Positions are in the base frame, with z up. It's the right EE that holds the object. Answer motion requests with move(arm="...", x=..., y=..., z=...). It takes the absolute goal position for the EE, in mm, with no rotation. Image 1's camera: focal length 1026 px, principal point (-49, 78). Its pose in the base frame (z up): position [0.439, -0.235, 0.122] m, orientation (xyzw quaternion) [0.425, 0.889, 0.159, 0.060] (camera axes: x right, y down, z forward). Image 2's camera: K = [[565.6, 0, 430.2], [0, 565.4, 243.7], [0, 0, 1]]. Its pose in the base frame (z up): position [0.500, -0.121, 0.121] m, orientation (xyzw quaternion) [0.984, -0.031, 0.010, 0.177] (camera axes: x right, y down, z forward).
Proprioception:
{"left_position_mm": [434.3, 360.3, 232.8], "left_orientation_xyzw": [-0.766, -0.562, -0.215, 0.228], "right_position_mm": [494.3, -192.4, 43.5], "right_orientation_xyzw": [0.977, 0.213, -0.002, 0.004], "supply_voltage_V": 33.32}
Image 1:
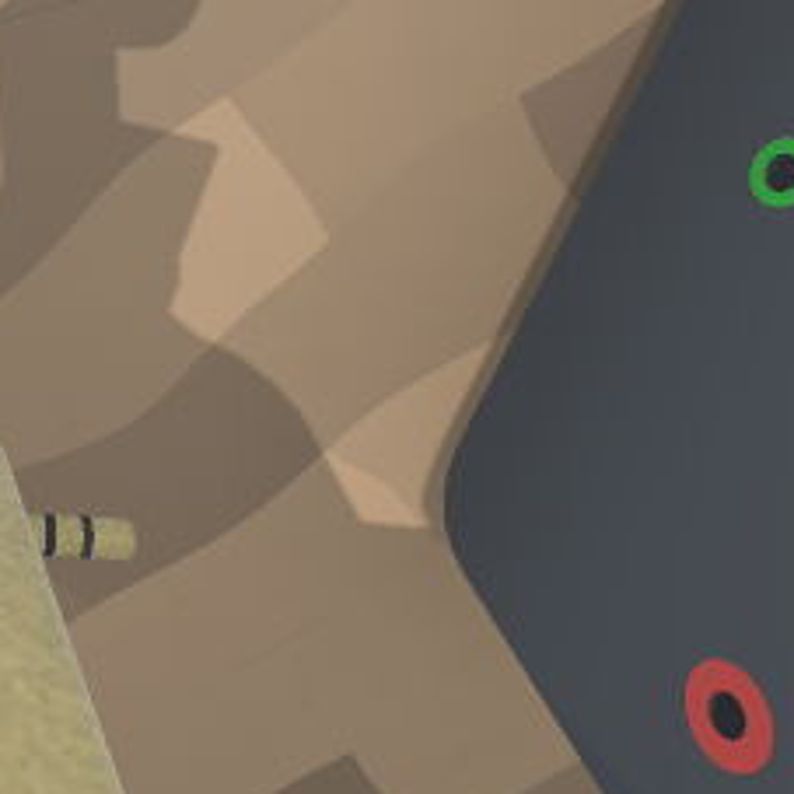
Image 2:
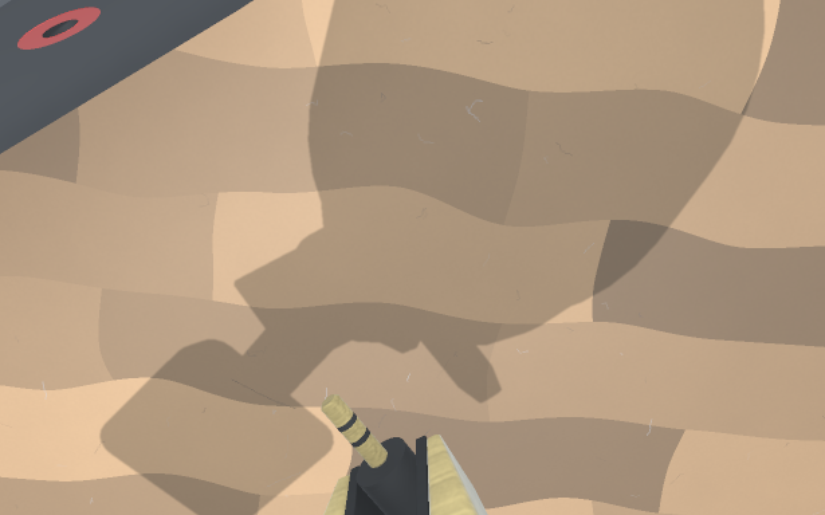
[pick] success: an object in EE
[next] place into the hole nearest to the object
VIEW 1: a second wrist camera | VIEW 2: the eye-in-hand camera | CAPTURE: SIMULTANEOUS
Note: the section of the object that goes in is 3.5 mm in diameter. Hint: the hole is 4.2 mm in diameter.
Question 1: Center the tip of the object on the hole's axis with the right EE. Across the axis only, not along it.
move(arm="right", x=496.6, y=-191.3, z=49.0)
